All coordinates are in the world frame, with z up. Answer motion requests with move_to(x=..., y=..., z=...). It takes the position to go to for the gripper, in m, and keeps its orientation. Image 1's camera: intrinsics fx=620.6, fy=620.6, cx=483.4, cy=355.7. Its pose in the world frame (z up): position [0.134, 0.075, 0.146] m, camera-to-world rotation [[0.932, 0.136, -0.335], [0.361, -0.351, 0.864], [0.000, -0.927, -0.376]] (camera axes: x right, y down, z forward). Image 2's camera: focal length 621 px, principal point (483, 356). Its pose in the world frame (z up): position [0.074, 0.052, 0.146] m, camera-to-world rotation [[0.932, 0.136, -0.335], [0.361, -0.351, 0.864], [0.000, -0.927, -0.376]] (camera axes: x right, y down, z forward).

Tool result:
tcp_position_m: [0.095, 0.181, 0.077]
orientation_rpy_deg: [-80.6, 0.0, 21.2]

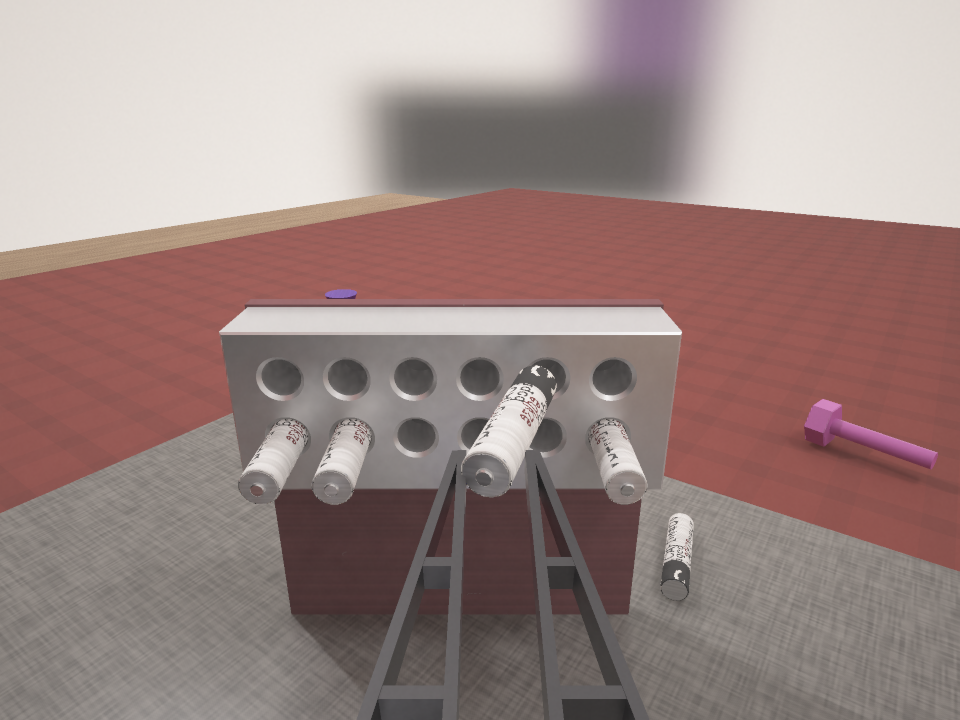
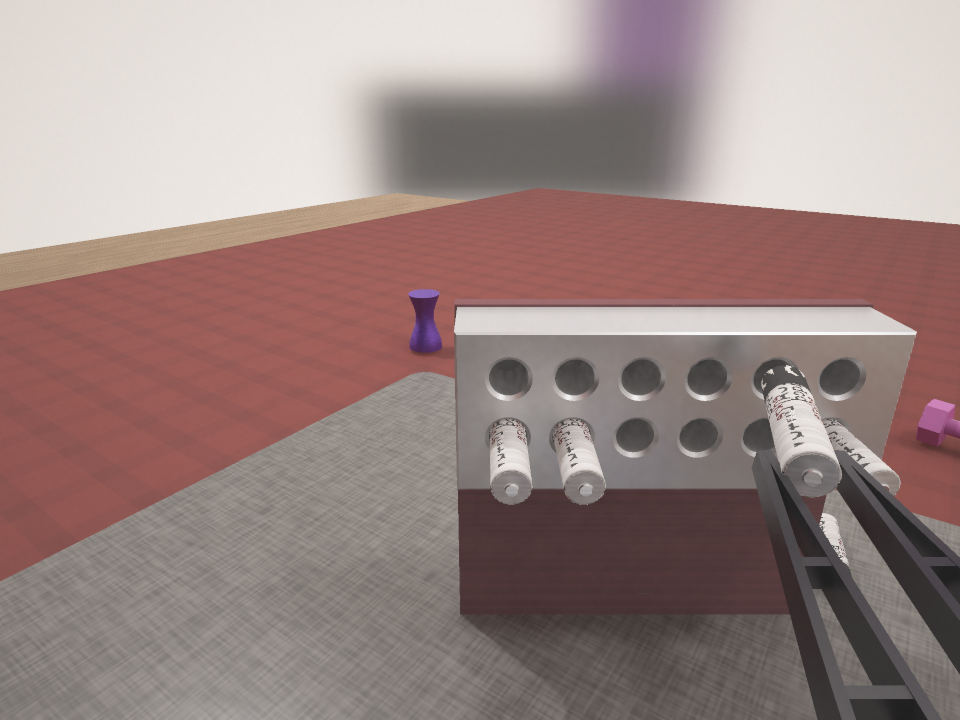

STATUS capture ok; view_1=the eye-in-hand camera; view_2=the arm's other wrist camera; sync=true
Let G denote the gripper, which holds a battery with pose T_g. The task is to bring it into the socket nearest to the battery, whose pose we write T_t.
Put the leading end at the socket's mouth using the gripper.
move_to(x=0.094, y=0.194, z=0.073)
